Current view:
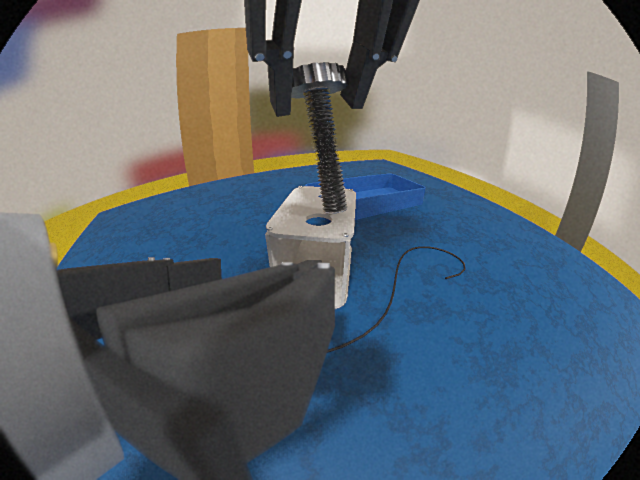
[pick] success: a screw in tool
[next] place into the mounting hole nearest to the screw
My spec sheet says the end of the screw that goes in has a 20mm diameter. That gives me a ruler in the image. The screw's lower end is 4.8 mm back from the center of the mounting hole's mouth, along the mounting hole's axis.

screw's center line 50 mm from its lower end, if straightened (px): (337, 147)

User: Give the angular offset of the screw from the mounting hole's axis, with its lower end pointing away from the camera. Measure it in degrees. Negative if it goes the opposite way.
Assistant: -8.3

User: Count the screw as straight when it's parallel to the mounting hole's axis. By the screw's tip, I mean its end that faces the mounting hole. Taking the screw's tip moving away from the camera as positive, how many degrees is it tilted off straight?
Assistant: -8.3°
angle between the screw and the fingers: 45.3°
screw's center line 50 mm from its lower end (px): (325, 147)
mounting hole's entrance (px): (318, 219)
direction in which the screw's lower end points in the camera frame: [0.16, 0.91, 0.38]
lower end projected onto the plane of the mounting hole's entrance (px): (335, 216)
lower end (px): (335, 210)

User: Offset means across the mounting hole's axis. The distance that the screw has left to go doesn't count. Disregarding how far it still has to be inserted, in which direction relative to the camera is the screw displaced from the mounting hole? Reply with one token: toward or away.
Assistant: away

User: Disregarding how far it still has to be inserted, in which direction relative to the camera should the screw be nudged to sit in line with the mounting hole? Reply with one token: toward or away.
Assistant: toward

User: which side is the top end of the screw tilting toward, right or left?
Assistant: left
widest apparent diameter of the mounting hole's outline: 28 px
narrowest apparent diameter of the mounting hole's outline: 12 px
